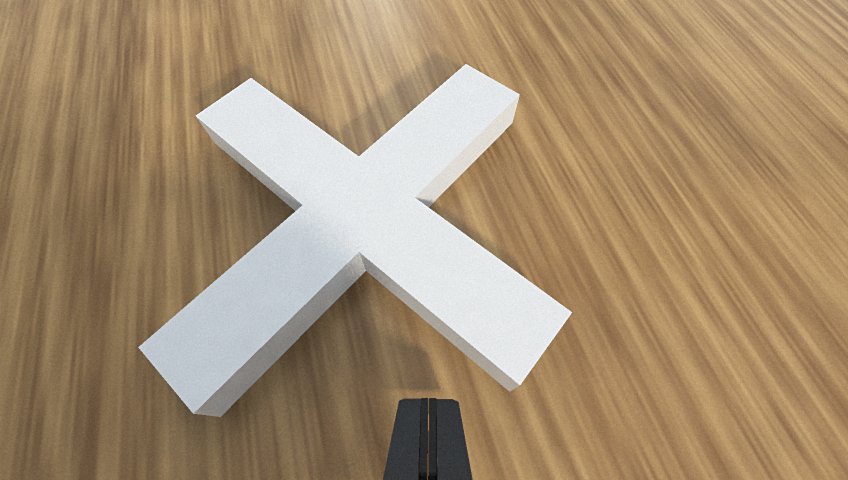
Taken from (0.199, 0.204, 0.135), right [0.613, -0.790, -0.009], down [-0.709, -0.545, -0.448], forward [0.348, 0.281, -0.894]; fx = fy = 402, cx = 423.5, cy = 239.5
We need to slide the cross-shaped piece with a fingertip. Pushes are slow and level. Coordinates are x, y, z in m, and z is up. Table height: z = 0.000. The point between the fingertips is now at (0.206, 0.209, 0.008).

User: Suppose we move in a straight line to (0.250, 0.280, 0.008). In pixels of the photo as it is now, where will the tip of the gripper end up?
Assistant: (351, 185)

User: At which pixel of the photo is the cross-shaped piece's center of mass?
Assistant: (362, 213)

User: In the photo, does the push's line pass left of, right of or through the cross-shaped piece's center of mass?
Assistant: Through it

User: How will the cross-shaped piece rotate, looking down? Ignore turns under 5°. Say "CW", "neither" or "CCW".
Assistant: neither

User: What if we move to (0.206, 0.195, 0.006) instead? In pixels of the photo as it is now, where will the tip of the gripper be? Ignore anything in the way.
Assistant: (469, 440)

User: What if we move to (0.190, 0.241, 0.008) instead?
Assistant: (311, 380)
